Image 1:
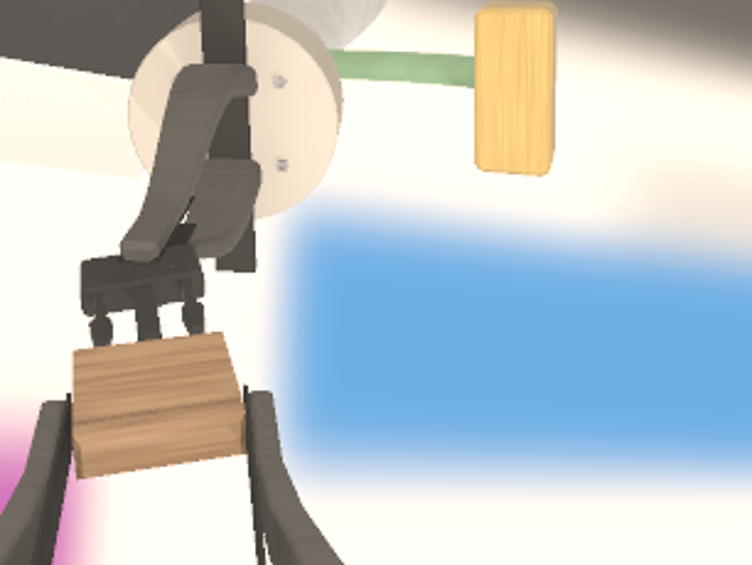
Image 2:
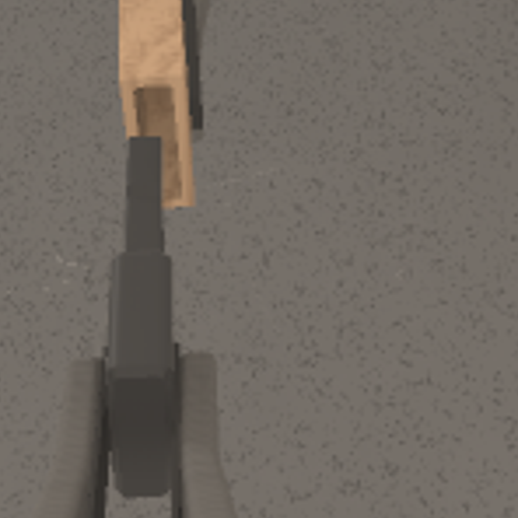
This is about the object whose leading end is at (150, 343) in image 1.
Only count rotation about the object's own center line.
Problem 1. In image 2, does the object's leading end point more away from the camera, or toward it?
away
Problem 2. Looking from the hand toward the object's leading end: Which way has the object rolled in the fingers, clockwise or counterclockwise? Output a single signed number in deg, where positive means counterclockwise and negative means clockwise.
-2
